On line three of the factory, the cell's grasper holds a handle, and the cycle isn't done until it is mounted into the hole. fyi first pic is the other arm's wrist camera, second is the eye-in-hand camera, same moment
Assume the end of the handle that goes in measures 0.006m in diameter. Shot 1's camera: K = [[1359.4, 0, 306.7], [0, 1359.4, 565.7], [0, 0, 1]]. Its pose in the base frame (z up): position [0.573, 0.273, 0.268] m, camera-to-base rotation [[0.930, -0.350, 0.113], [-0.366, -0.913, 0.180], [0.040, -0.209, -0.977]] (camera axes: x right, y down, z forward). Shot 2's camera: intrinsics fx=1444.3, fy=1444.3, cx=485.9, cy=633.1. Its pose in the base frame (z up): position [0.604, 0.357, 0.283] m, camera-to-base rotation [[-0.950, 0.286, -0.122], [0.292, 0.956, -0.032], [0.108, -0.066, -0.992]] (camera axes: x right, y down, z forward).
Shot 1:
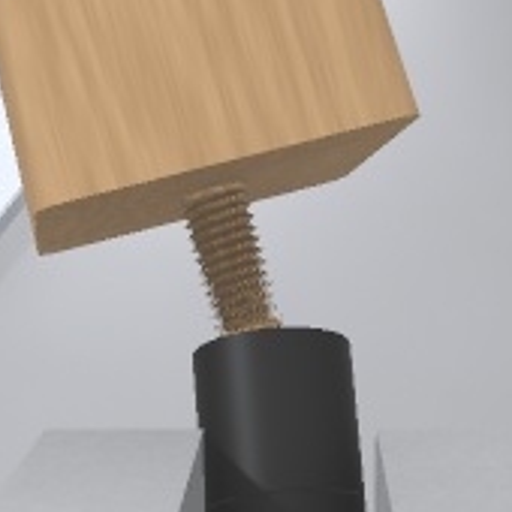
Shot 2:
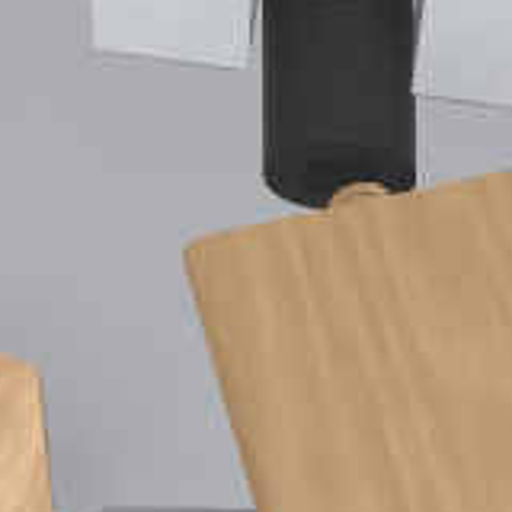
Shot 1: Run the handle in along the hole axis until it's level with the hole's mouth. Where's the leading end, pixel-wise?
[252, 355]

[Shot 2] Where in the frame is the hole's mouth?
[340, 178]

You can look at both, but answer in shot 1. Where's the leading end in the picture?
[250, 333]

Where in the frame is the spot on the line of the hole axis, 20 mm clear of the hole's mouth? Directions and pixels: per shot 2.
[342, 400]

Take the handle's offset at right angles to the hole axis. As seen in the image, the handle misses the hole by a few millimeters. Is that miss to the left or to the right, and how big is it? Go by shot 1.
To the left, 1.6 mm

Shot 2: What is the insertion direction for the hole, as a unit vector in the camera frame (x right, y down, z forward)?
[-0.02, -0.99, 0.15]

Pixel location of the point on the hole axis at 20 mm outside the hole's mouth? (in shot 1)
[251, 125]

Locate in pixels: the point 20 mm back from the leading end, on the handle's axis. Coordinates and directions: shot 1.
[185, 96]

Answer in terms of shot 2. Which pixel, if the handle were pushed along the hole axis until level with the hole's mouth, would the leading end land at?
[358, 183]

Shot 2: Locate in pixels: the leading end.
[358, 204]

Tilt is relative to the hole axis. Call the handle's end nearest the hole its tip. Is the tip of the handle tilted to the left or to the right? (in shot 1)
The tip is tilted to the right.

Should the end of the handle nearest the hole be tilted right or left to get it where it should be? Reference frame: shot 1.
left

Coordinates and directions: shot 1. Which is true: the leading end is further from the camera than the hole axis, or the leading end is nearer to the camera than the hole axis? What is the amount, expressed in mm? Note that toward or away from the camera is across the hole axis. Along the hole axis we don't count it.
further, 0.8 mm

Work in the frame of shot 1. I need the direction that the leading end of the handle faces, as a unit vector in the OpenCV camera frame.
[0.26, 0.95, 0.15]

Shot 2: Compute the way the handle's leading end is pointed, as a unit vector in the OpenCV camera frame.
[-0.24, -0.89, 0.38]

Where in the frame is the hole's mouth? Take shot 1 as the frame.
[271, 351]

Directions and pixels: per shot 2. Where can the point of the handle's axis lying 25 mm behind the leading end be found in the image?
[423, 445]

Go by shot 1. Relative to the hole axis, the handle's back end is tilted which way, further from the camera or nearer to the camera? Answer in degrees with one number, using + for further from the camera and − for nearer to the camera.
-16

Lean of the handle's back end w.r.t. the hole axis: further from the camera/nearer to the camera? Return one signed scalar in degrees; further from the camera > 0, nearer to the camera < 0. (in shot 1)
-16

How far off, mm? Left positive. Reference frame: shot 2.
-1.6 mm
